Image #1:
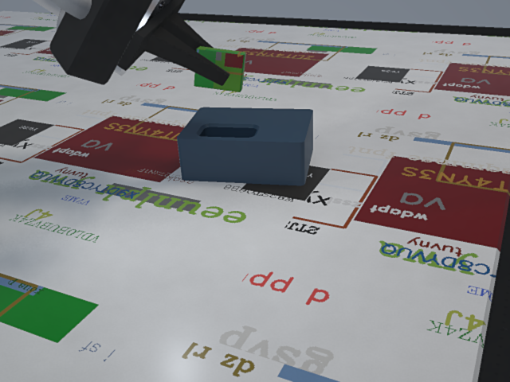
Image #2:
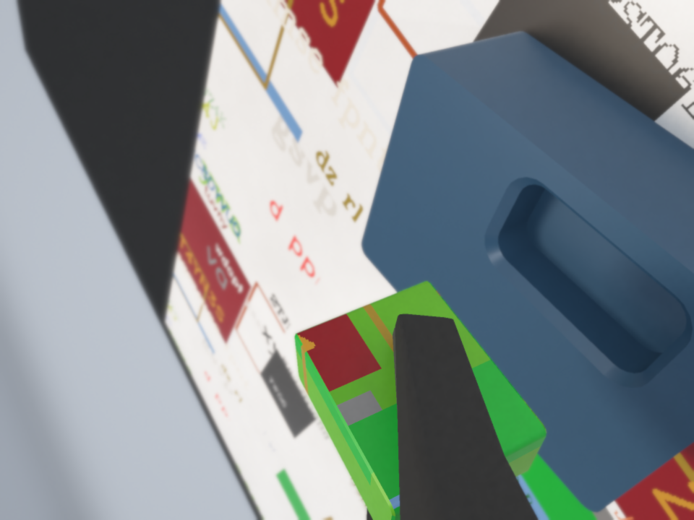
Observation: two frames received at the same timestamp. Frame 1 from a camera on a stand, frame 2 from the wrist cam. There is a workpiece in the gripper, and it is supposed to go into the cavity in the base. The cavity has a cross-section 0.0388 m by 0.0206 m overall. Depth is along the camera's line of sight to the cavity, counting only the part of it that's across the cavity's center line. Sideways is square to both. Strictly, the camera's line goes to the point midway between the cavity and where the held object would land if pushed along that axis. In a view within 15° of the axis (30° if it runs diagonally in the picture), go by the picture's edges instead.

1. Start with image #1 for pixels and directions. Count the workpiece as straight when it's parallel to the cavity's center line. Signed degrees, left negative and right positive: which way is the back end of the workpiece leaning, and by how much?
+10°
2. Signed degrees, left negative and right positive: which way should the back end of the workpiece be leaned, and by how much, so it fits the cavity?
-10°
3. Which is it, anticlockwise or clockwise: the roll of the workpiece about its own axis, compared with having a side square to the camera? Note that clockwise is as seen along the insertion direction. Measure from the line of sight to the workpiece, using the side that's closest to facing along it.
Clockwise
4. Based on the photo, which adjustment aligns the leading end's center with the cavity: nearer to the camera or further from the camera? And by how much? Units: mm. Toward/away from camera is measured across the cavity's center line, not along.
2 mm nearer
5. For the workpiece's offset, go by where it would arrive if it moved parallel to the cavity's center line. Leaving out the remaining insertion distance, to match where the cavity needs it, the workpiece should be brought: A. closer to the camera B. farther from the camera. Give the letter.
A
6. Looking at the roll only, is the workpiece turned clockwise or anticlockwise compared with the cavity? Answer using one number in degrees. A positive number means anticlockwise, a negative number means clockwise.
6
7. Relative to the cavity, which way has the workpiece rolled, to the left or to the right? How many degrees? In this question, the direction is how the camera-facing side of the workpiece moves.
6° right
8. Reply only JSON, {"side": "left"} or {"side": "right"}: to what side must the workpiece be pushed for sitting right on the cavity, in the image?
{"side": "right"}
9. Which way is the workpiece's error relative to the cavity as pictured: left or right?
Left
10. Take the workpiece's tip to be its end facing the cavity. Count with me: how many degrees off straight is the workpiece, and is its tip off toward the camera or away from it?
6 degrees, toward the camera.
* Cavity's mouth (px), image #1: [228, 130]
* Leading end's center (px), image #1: [218, 87]
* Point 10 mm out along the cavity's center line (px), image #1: [227, 116]
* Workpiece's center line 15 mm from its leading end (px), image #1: [220, 65]
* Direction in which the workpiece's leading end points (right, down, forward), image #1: [-0.11, 0.92, 0.36]
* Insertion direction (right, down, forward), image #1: [0.05, 0.88, 0.47]
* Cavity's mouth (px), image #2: [573, 280]
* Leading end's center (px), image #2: [475, 370]
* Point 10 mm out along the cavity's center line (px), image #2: [539, 299]
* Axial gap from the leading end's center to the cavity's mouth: 31 mm
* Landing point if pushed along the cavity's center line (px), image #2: [590, 301]
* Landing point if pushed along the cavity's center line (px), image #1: [221, 129]
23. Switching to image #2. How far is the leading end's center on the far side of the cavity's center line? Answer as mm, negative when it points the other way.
-1
